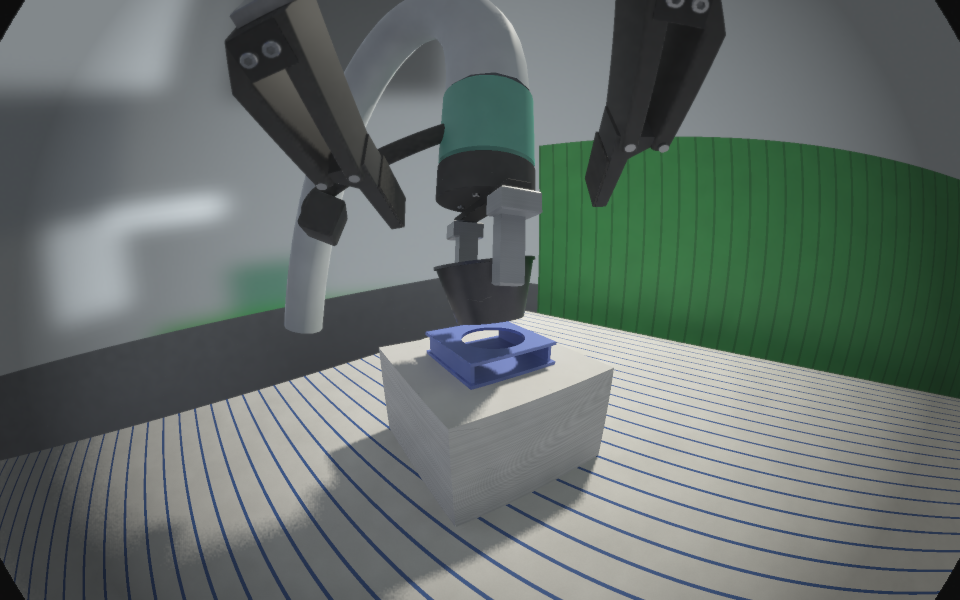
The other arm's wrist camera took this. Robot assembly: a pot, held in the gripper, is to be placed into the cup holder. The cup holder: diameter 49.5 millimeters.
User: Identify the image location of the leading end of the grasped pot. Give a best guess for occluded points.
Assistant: [490, 319]
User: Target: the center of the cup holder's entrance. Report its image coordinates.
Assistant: [493, 337]
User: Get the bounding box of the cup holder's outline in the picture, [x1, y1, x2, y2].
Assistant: [461, 327, 525, 348]
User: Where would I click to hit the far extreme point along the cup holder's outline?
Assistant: [493, 327]
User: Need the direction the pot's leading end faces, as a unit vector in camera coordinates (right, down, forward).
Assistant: [0.11, 0.99, 0.06]
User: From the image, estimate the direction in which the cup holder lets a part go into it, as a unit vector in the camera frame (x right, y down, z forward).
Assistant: [0.01, 0.97, 0.23]
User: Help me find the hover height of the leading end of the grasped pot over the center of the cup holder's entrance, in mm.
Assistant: 19.6 mm
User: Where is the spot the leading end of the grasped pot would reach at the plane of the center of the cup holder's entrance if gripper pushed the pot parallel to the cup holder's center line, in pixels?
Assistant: [490, 345]
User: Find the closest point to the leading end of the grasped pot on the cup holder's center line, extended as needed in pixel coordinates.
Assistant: [493, 312]
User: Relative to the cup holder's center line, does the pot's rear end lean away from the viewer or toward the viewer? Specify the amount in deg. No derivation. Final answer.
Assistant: away, 10°
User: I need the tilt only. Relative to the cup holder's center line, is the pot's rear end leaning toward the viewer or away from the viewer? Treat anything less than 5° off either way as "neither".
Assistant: away
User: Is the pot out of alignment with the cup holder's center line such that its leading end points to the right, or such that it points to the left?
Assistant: right
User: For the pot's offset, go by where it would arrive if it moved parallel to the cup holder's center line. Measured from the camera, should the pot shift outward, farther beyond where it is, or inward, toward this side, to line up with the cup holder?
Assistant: Outward
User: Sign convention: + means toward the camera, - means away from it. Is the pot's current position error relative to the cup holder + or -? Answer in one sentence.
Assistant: The error is +.
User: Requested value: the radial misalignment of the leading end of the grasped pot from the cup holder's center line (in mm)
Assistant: 18.2 mm
